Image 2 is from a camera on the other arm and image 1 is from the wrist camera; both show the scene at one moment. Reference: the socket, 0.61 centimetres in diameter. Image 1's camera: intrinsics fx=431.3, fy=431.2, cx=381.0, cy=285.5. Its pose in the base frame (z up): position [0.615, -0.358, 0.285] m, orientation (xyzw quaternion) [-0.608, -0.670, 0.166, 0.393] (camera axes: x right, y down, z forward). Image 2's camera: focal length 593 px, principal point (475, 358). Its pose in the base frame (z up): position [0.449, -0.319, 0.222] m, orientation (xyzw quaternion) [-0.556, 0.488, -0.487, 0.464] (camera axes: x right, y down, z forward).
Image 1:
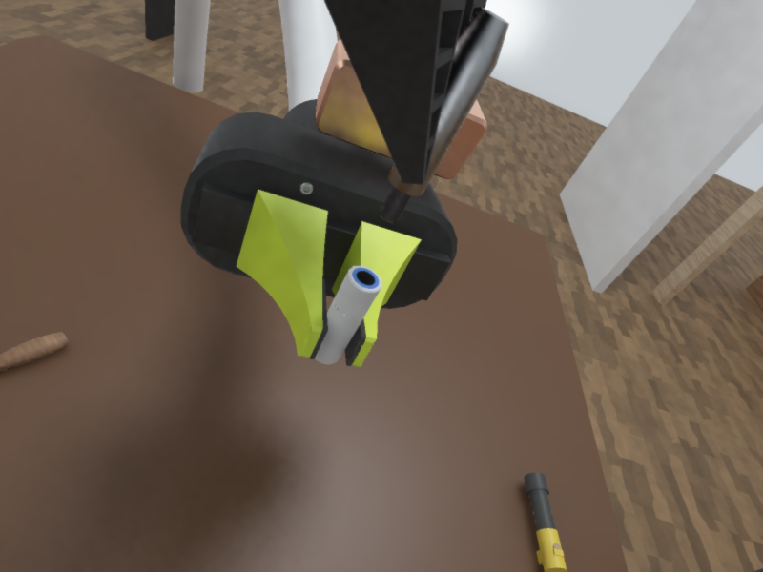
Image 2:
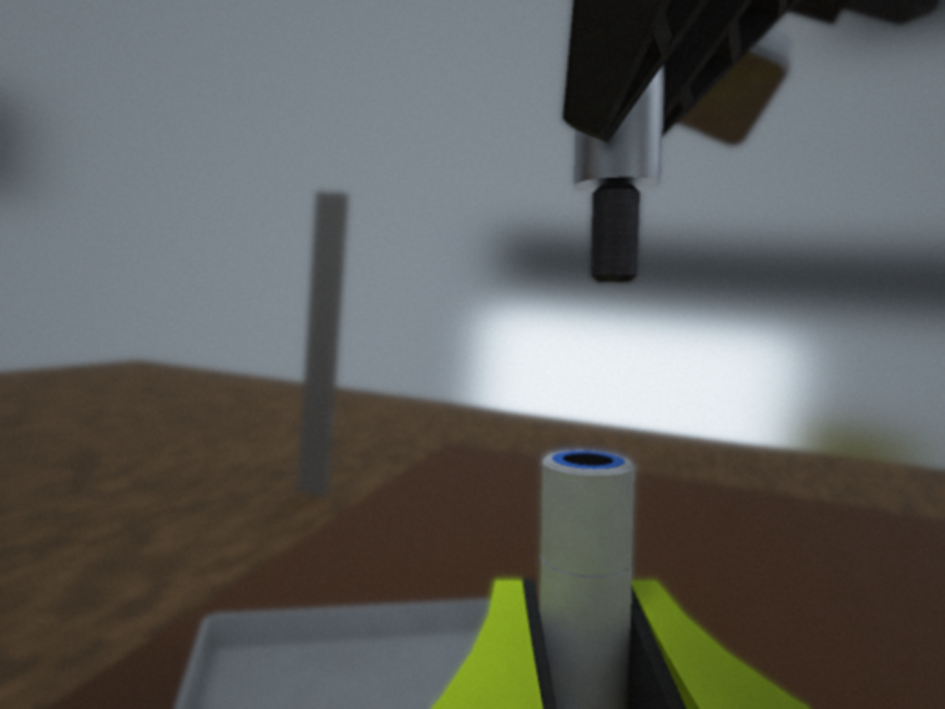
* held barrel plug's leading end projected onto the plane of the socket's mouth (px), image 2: (608, 462)
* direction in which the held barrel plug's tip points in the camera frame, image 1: [-0.40, 0.68, 0.62]
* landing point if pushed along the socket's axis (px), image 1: (358, 273)
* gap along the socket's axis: 21.3 mm
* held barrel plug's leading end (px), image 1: (387, 217)
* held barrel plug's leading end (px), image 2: (613, 282)
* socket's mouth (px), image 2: (587, 459)
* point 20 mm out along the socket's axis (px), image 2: (591, 293)
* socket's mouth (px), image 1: (365, 278)
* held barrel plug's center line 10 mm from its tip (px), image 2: (615, 195)
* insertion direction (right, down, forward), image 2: [-0.01, 1.00, 0.09]
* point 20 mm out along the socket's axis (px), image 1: (394, 226)
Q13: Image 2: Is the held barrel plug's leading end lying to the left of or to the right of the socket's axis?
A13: right
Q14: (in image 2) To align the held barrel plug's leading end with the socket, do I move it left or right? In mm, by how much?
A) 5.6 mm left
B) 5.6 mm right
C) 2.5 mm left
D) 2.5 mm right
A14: C
